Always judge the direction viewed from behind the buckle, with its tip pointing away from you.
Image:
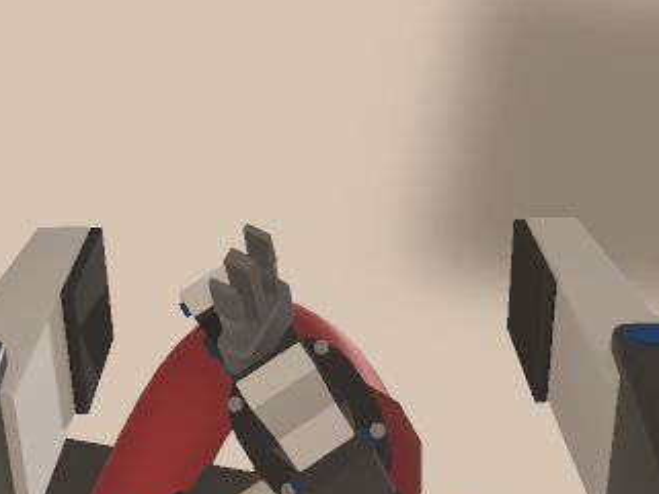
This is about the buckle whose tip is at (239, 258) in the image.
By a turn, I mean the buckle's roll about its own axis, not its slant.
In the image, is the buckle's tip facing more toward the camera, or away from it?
toward
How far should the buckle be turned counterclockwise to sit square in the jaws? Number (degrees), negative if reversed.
29
